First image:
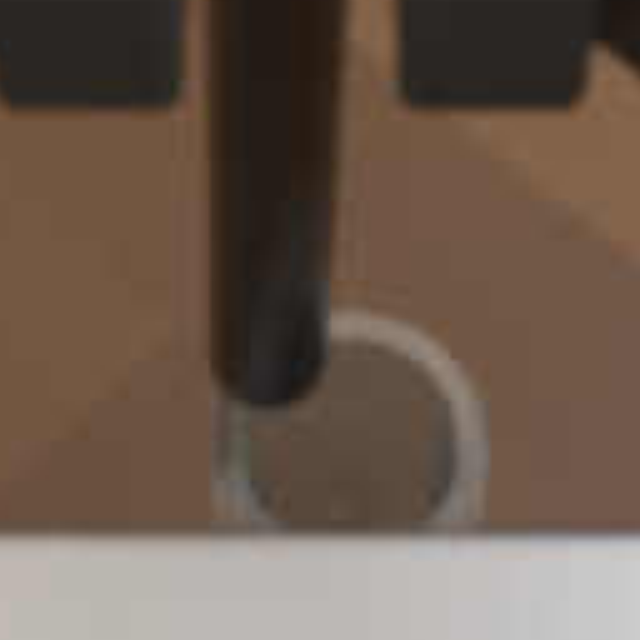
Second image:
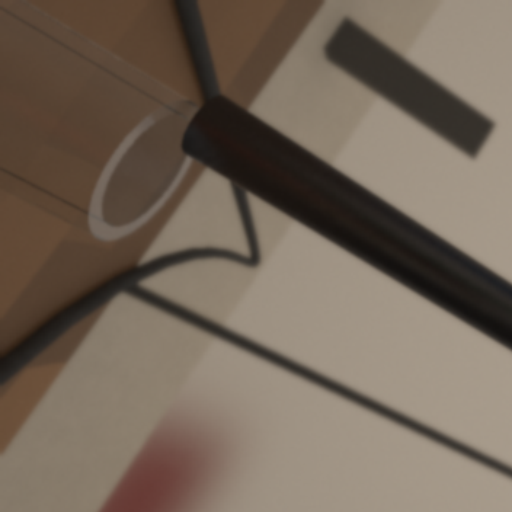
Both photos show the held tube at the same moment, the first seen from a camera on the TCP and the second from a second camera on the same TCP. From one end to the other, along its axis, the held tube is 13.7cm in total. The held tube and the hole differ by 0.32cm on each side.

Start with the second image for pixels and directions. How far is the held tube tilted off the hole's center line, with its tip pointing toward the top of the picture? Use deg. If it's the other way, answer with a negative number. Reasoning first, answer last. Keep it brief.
Tip at [205, 125]
30 mm back along its center line: [450, 278]
If it were straight, that would be at [453, 273]
The difference has a component of 6.7 px toward the bottom of the picture
At about 7.64 px/mm, that's 6.7 / 7.64 = 0.9 mm
Its rear end leans asin(0.9 / 30) = 2° that way, so its tip points toward the top of the picture
Final answer: 2
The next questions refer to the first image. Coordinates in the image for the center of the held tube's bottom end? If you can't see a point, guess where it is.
[267, 351]
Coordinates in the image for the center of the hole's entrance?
[349, 441]
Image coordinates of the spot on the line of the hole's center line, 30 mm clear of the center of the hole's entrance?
[358, 185]
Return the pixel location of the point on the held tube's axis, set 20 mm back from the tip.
[272, 190]
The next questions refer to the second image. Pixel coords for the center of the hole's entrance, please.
[149, 171]
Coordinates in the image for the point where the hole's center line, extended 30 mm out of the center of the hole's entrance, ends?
[411, 316]
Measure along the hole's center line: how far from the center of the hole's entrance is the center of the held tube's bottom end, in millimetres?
1.5 mm
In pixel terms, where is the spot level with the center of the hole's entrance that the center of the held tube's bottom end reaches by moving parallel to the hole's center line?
[190, 116]
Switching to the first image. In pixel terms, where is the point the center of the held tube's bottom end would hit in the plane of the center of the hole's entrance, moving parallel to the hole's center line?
[267, 362]
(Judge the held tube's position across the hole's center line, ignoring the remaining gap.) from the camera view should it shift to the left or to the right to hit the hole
to the right
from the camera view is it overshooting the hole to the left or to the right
to the left
